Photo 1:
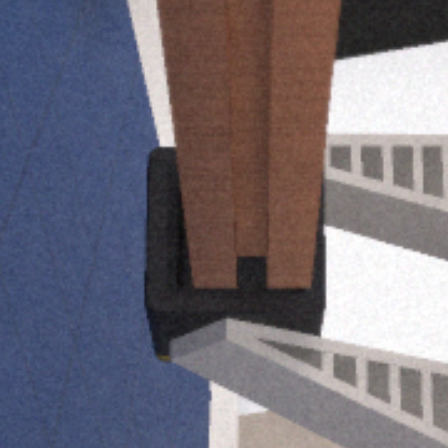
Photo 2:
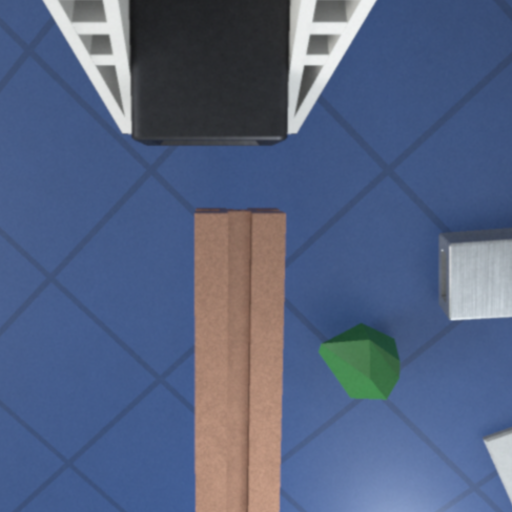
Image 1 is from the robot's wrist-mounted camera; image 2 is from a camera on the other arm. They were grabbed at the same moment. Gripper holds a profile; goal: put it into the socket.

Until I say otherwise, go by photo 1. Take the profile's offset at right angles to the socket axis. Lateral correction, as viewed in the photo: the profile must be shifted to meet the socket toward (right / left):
Left
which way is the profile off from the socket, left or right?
right
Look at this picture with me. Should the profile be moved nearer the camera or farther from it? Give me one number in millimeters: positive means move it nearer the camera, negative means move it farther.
-5 mm
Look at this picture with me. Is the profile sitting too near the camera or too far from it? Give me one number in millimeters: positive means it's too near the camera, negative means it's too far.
+5 mm
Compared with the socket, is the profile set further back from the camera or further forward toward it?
Further forward
